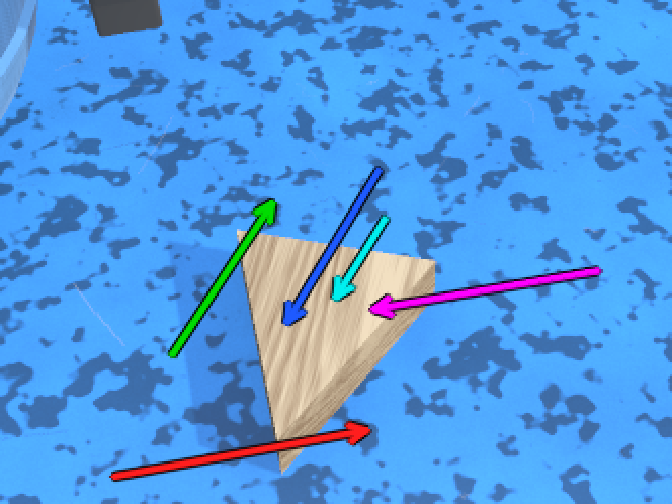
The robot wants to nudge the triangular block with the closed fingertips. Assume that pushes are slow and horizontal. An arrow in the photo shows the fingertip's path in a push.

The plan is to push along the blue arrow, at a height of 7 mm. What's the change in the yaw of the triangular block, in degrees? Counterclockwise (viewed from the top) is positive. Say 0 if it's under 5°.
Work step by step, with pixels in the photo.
The push goes from (378, 170) to (287, 321).
In the photo, it goes mostly down.
The center of mass is at (318, 324).
The push's line passes left of the center of mass.
Pushing down, left of the center of mass, turns it counterclockwise.
Answer: 29
